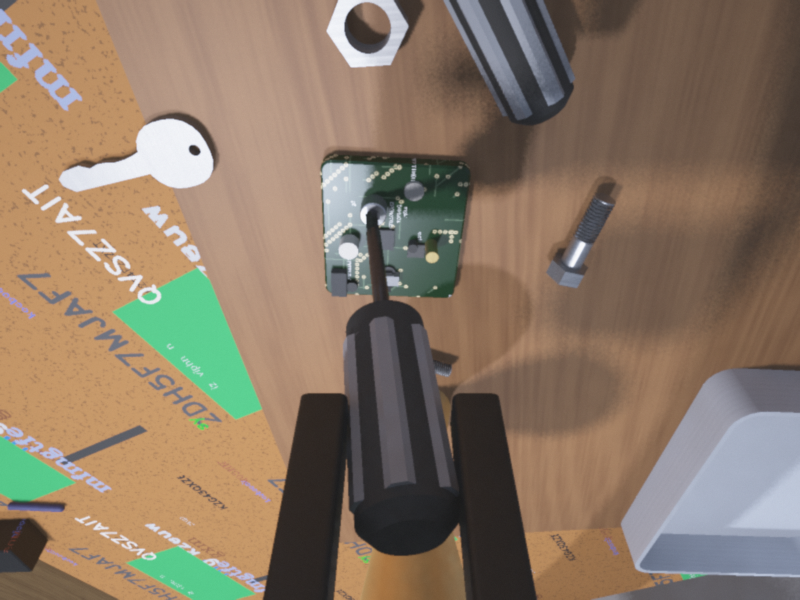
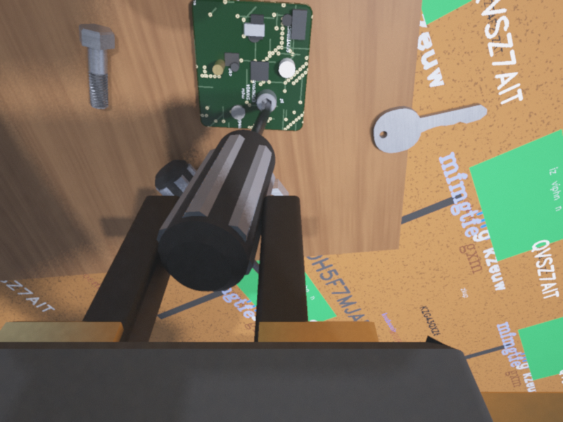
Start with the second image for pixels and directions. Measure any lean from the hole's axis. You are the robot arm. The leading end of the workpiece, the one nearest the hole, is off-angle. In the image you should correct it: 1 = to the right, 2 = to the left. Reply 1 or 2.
2
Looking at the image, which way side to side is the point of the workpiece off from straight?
Right
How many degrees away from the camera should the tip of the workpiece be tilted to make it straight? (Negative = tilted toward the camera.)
-2°
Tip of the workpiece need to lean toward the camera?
Yes
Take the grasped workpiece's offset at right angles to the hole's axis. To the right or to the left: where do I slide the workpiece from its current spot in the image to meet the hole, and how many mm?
To the left, 1 mm
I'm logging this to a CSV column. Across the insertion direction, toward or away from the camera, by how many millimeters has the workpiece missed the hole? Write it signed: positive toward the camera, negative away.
-1
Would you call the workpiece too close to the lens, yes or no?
No
